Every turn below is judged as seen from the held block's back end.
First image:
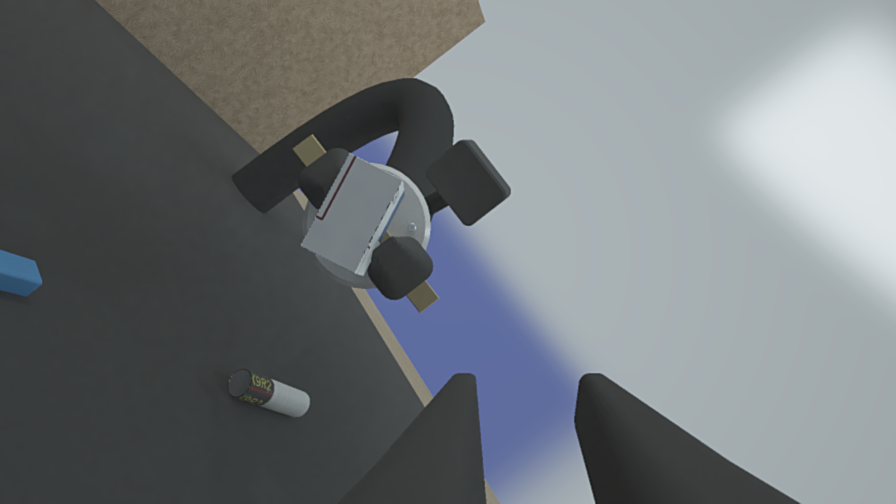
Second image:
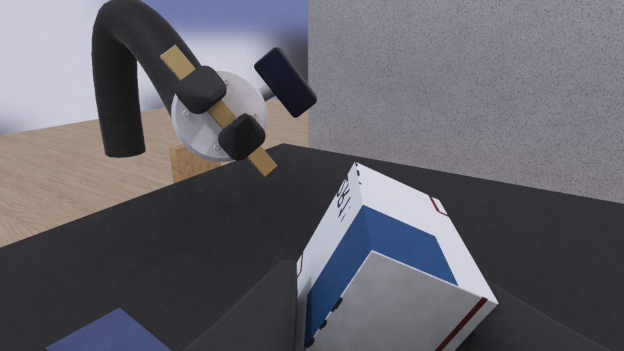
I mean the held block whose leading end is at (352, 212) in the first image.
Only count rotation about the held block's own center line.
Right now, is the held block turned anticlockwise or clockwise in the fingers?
clockwise
